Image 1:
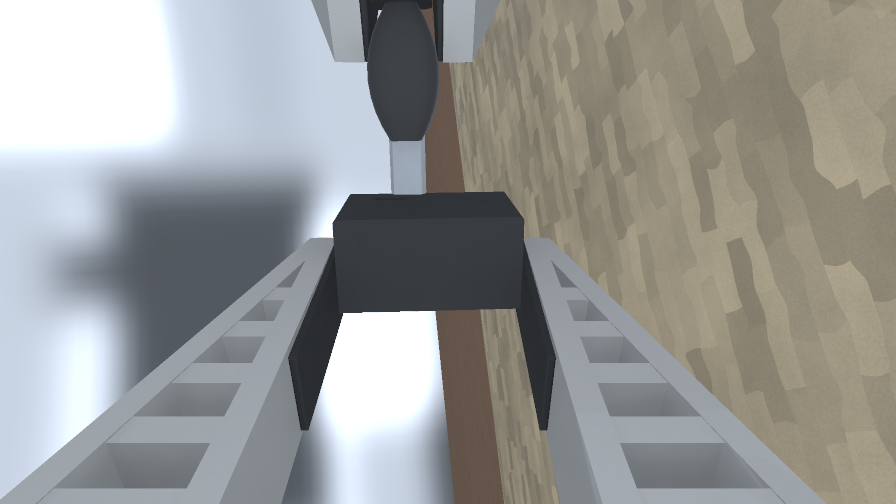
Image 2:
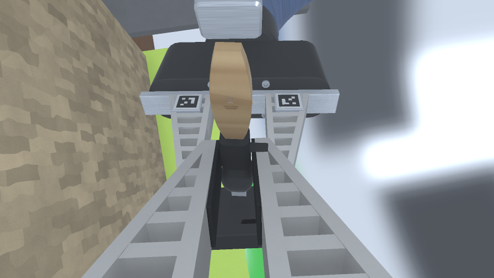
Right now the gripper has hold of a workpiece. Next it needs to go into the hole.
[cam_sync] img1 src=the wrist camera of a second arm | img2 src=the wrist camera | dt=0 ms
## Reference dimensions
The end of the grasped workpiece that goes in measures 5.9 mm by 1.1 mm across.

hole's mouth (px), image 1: (391, 198)
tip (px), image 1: (408, 194)
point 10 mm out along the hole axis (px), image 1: (388, 144)
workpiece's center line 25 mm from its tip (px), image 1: (402, 34)
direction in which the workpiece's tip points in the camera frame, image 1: [0.02, 0.97, 0.23]
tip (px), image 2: (239, 194)
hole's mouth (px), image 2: (249, 221)
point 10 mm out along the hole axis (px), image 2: (248, 210)
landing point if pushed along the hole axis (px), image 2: (239, 198)
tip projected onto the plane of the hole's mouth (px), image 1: (409, 211)
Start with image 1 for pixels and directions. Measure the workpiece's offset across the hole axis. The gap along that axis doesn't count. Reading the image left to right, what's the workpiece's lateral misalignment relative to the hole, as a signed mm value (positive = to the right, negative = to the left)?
+3.1 mm
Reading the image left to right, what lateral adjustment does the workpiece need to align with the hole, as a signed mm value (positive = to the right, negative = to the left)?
-3.1 mm
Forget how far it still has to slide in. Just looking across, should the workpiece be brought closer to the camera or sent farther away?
farther away
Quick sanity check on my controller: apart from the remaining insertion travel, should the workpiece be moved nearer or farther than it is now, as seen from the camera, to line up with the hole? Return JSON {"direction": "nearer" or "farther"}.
{"direction": "farther"}
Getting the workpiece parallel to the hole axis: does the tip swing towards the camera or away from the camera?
away
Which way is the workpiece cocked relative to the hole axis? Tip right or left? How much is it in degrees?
0 degrees
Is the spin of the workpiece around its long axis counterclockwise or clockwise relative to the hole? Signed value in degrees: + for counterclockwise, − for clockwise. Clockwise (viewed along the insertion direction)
-5
